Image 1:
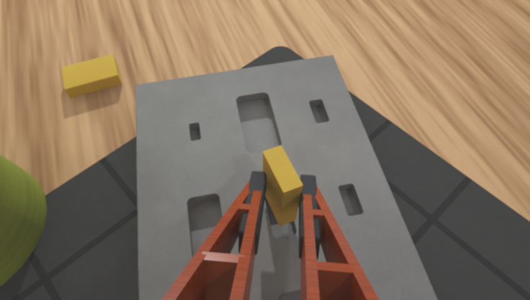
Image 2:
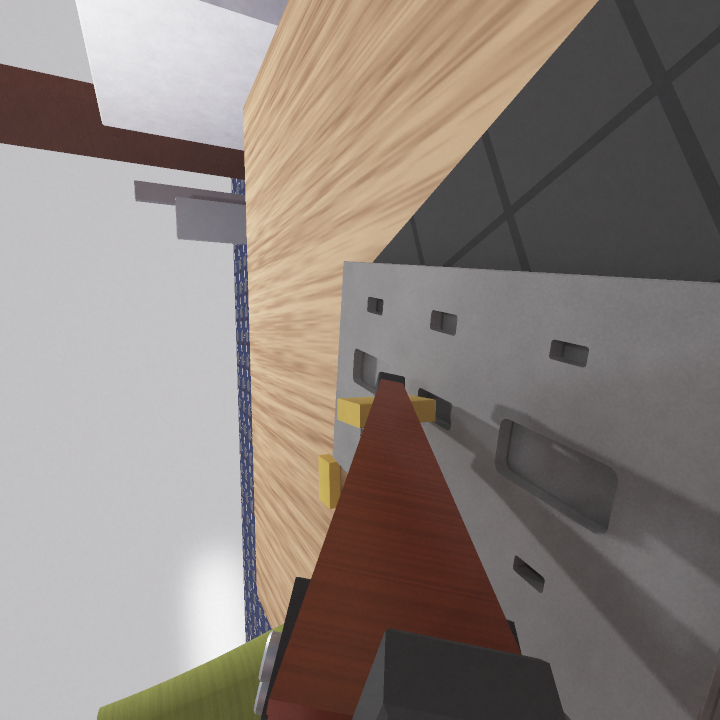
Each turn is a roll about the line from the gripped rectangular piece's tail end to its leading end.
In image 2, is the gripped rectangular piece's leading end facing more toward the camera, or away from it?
Away

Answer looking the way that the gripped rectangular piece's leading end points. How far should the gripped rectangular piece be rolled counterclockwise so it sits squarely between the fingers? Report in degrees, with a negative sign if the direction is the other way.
-28

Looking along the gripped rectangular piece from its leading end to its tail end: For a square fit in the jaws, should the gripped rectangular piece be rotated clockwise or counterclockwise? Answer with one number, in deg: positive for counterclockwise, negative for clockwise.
28

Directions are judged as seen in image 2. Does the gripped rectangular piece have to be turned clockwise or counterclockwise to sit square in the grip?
Clockwise
